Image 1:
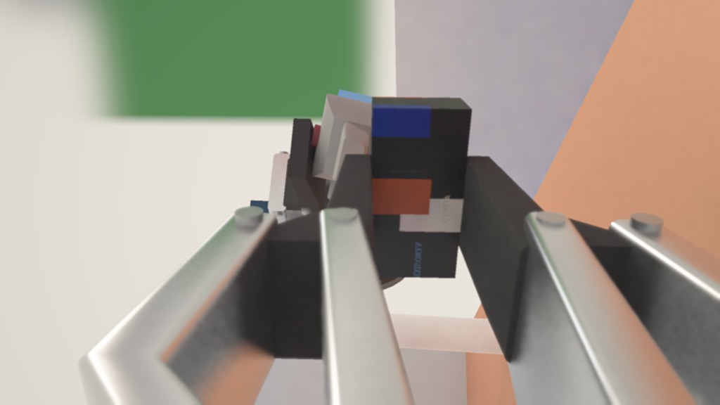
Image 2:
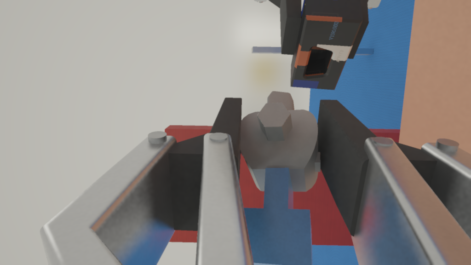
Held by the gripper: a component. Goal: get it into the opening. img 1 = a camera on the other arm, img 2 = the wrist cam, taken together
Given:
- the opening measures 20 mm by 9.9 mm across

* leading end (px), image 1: (350, 160)
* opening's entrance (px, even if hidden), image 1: (409, 166)
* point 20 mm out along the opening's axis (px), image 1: (404, 146)
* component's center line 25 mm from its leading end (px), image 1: (353, 141)
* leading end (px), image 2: (282, 101)
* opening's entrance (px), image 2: (318, 64)
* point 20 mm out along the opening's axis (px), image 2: (320, 98)
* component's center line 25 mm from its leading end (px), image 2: (281, 157)
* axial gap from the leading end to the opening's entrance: 29 mm
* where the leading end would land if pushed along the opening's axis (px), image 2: (284, 50)
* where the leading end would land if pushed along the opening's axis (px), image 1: (347, 190)
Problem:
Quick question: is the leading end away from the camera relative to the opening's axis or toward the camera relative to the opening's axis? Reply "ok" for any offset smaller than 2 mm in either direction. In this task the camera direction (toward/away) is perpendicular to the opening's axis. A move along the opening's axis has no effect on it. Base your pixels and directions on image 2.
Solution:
toward
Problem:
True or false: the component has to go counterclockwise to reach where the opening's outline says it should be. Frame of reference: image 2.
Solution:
False.
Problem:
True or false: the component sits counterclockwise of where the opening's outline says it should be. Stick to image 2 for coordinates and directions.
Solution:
True.
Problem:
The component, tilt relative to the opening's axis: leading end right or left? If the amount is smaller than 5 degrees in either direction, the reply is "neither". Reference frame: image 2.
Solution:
neither
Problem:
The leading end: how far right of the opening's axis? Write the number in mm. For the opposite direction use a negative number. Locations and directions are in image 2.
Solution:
-15
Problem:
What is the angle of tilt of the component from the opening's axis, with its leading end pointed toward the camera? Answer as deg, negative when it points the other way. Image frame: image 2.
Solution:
0.4
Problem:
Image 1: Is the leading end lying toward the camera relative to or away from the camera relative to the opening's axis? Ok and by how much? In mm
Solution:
6 mm away
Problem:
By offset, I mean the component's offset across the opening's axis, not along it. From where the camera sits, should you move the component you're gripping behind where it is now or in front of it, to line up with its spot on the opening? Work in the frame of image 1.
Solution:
In front
